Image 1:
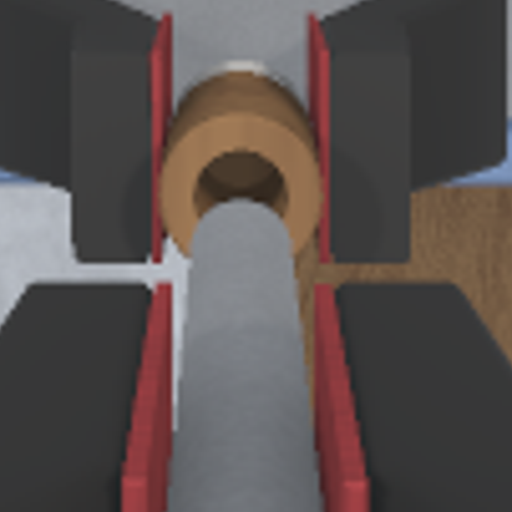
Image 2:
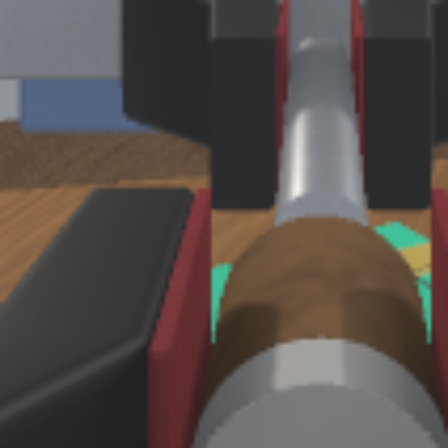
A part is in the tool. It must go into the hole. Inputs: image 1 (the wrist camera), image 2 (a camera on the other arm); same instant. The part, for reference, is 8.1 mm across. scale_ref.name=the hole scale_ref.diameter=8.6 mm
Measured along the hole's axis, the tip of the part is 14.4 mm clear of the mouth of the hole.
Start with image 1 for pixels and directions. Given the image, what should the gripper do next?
It's lined up and straight, so push it straight in.

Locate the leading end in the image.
[241, 250]

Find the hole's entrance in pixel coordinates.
[240, 197]

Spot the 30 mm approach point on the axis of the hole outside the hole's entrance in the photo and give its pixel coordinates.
[241, 324]

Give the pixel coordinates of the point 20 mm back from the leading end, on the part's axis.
[242, 349]

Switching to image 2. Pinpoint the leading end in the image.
[321, 237]

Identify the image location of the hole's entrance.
[321, 313]

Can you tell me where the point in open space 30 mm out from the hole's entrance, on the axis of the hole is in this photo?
[321, 174]

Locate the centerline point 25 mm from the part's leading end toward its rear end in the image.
[320, 144]

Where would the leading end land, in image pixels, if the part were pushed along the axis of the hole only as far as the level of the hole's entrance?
[321, 314]

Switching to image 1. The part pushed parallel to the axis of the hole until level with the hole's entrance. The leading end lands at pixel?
[240, 197]

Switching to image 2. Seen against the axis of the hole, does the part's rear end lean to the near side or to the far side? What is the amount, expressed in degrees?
0°
